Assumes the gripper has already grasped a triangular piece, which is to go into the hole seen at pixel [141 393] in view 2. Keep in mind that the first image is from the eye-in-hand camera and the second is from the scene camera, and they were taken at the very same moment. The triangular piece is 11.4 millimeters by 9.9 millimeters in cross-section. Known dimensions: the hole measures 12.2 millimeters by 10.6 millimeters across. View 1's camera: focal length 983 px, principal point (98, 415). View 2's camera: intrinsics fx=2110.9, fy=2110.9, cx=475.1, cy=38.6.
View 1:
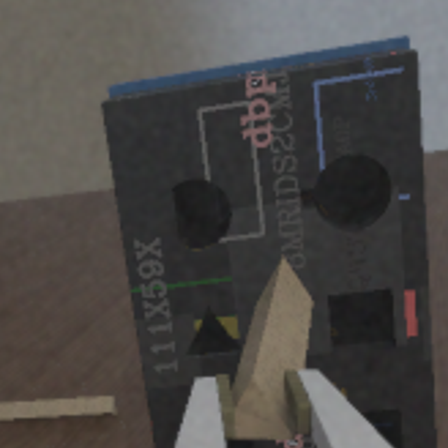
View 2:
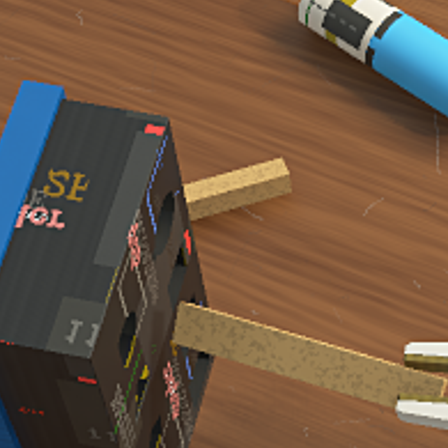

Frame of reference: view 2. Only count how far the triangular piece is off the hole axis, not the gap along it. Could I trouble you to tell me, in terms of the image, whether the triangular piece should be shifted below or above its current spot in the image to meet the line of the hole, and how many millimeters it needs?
Below, 19.8 mm

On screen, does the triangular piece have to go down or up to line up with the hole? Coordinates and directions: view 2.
Down

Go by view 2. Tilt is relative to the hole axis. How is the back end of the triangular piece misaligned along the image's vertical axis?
Tilted down

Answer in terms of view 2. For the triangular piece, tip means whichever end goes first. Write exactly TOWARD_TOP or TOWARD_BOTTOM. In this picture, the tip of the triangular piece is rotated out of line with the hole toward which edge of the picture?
TOWARD_TOP

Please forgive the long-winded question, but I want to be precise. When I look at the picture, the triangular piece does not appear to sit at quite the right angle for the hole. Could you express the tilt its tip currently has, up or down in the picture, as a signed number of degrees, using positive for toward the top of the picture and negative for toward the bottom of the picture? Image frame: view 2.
+5.9°
